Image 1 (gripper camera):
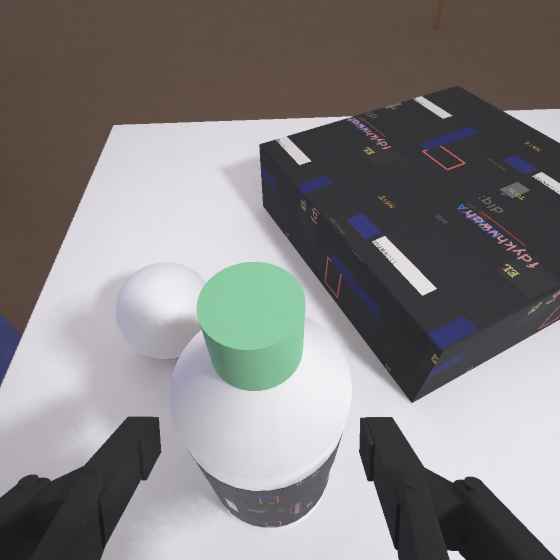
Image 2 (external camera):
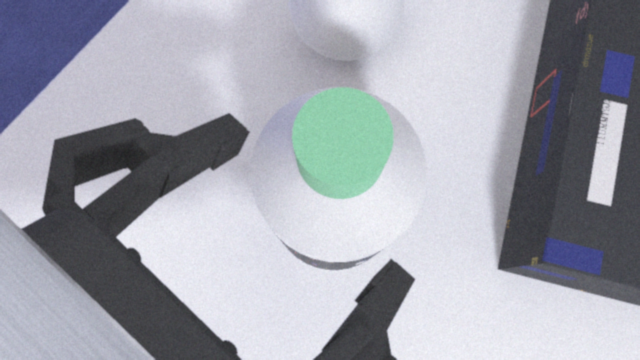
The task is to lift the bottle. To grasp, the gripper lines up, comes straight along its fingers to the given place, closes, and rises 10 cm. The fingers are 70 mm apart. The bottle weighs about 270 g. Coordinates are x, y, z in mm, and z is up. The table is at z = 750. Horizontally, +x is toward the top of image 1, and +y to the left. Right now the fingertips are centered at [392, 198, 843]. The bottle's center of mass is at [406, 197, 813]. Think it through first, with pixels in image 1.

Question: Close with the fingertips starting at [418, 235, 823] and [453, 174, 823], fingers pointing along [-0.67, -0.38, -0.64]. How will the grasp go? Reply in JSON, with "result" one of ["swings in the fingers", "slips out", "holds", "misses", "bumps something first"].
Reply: Open fingertips: [178, 390] and [314, 321]
Their height above the table: 73 mm
Way in: clear.
The fingers overlap it by 8 mm from their tips.
They meet a corner or a slope.
That's too steep for friction to hold.
Answer: {"result": "slips out"}
